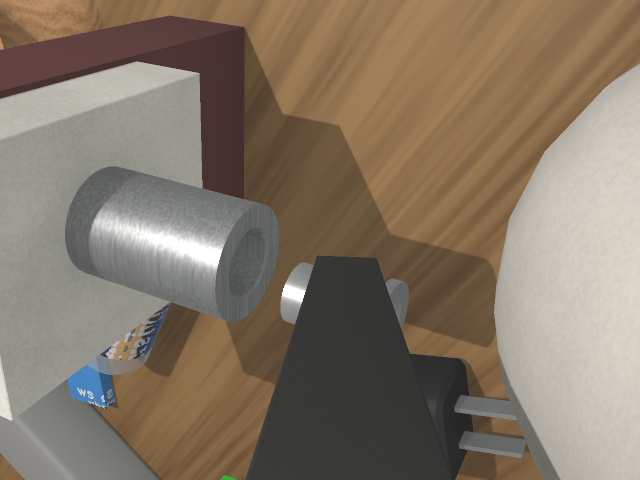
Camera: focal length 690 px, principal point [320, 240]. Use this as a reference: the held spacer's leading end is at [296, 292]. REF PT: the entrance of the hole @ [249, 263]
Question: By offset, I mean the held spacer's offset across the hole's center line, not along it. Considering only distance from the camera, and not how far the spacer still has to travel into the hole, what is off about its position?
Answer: It is too far from the camera

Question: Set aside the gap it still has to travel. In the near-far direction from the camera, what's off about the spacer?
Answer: It's too far from the camera.

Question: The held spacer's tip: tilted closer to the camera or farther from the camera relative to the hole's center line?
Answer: Farther

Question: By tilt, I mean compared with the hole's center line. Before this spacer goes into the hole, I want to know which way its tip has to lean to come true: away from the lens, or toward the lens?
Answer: Toward the lens
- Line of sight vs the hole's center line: 63°
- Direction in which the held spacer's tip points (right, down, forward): [-0.88, -0.26, 0.40]

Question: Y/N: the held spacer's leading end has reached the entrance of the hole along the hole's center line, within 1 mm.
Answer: No
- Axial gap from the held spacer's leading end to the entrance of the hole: 8.9 mm
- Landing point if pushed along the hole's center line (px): [254, 279]
